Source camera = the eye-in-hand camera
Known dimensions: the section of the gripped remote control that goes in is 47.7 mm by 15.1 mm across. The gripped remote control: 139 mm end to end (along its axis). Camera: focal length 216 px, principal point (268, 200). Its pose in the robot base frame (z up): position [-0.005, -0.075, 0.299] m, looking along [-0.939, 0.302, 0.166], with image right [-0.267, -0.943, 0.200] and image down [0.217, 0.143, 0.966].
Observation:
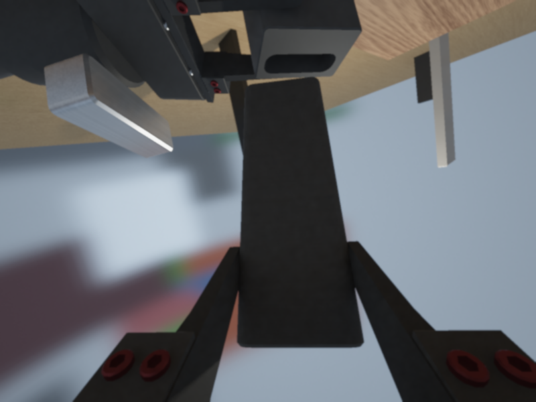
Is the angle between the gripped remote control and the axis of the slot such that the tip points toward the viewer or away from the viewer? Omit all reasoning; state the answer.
away
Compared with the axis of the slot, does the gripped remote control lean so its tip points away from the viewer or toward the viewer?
away
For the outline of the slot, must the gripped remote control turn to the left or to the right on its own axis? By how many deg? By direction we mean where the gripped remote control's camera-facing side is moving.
16 deg right
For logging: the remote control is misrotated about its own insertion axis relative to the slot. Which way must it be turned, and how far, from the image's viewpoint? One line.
clockwise 16 degrees
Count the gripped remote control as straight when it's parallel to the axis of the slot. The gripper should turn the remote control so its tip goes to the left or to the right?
So the tip goes to the left.
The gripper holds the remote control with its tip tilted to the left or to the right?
The tip is tilted to the right.
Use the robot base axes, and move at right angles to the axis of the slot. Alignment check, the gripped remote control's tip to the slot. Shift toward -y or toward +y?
-y
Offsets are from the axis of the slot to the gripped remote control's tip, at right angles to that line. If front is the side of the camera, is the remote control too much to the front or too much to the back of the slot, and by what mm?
Too much to the front, 4 mm.
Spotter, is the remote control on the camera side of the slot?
Yes
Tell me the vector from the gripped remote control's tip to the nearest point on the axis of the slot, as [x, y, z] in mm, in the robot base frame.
[-5.3, -14.5, 0.5]
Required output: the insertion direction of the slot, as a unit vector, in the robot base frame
[-0.28, 0.07, -0.96]
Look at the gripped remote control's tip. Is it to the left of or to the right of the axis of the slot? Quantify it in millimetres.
15 mm left
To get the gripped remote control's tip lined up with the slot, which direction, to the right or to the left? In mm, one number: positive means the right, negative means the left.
15
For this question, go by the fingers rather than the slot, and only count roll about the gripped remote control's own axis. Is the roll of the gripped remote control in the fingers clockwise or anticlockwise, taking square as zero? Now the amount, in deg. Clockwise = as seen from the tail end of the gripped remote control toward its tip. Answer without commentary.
0 deg
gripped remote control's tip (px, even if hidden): (281, 89)
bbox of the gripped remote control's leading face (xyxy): [247, 77, 317, 100]
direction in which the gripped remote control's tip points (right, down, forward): [-0.02, -0.91, 0.41]
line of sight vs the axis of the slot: 53 deg
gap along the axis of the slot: 16 mm
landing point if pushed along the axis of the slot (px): (277, 67)
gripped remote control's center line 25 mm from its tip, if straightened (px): (289, 125)
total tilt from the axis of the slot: 19 deg
